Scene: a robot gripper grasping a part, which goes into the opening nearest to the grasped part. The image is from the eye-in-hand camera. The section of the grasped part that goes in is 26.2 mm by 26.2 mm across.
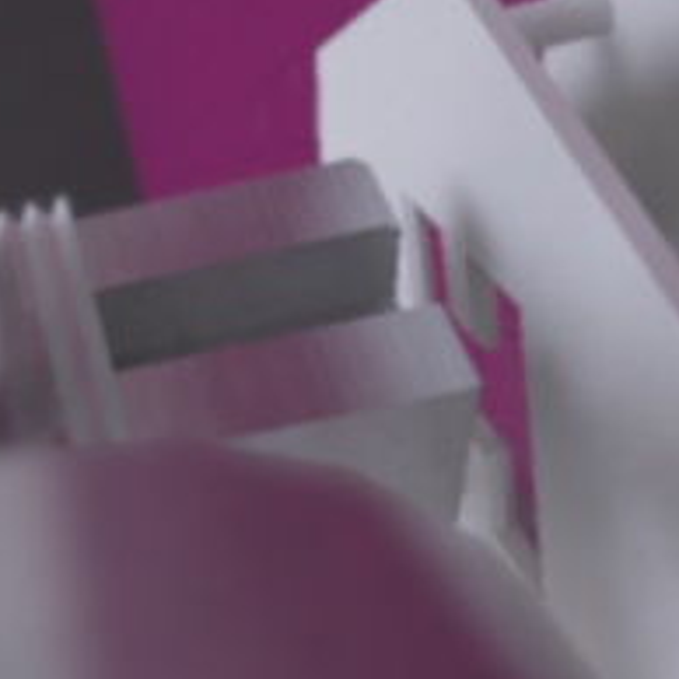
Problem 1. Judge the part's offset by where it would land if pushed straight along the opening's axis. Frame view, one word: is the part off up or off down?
up

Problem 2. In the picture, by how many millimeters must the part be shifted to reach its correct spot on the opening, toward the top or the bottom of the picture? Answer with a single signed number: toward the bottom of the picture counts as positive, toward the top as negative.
+3 mm

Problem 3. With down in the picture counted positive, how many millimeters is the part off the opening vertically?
-3 mm

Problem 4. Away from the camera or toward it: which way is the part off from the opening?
toward

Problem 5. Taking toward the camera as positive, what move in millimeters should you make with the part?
-11 mm

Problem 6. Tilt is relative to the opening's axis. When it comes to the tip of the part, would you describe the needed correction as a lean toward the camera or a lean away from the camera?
Toward

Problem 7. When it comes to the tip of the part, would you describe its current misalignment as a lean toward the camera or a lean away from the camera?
Away

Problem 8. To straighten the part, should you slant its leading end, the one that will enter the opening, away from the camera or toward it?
toward
